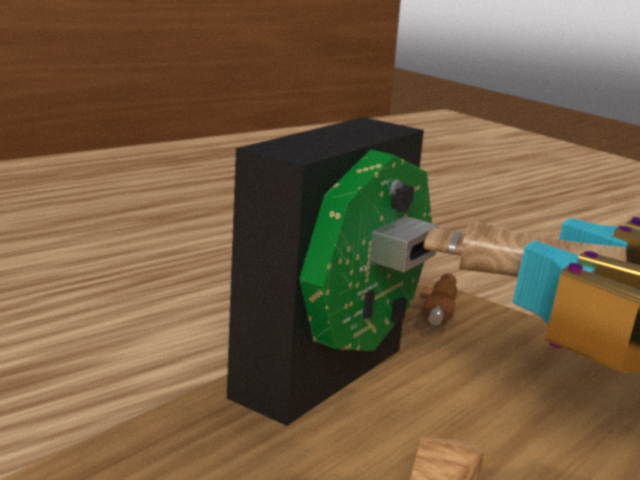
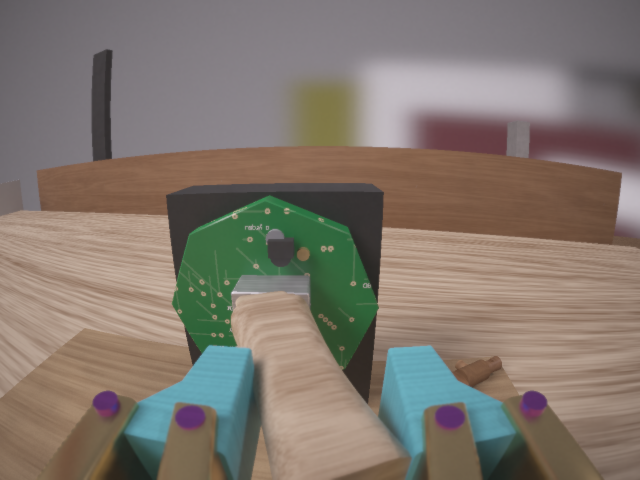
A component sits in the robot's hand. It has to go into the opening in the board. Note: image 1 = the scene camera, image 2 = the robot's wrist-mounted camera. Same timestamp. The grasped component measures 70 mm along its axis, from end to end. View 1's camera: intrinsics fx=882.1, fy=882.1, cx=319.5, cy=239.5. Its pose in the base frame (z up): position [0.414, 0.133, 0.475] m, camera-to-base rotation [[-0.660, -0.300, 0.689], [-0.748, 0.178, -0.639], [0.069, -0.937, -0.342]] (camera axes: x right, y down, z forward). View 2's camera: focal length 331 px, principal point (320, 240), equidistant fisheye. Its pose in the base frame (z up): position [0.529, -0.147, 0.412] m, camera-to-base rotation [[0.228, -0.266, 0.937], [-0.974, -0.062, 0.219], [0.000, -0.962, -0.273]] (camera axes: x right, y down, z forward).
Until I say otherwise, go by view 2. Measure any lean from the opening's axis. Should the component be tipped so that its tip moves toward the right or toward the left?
Its tip should move toward the right.
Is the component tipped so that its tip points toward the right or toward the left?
Its tip points toward the left.
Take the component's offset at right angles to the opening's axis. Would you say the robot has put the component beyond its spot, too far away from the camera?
No
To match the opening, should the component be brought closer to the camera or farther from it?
Farther
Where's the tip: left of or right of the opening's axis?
Left
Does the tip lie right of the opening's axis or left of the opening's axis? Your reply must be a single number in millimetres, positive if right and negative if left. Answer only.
-4
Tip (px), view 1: (427, 237)
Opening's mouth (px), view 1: (422, 248)
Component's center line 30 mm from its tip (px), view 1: (508, 252)
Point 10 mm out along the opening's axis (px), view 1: (445, 255)
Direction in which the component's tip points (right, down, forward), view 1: [-0.96, -0.18, 0.23]
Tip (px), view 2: (262, 299)
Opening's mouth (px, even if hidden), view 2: (270, 310)
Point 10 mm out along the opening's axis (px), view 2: (265, 326)
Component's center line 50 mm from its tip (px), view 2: (311, 413)
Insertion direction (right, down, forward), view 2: [0.00, -0.27, 0.96]
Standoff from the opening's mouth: 3 mm
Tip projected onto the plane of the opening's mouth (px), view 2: (263, 295)
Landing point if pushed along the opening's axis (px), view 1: (421, 235)
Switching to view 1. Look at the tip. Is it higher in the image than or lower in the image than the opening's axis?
Higher
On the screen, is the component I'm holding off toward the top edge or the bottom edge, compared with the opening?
top
